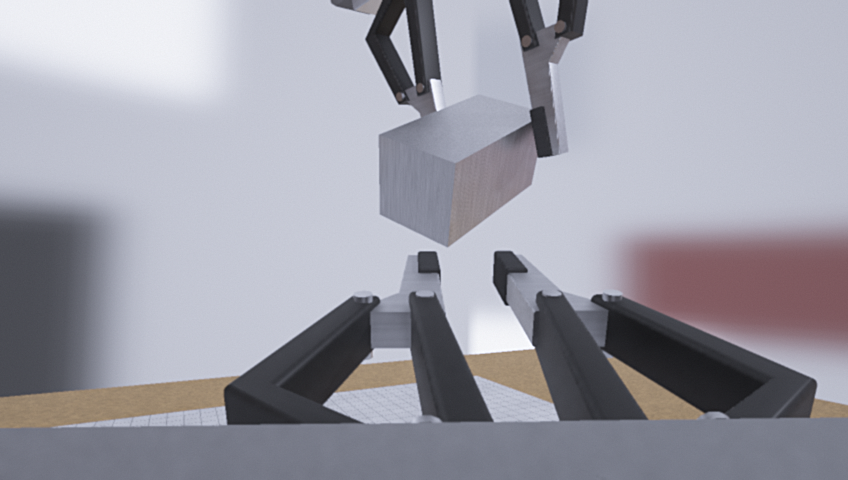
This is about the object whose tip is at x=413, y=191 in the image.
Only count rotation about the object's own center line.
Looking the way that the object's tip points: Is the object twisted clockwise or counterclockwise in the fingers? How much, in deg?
30° counterclockwise
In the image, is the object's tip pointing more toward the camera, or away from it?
toward
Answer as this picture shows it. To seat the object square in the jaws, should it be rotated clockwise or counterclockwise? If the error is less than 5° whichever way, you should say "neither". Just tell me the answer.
counterclockwise
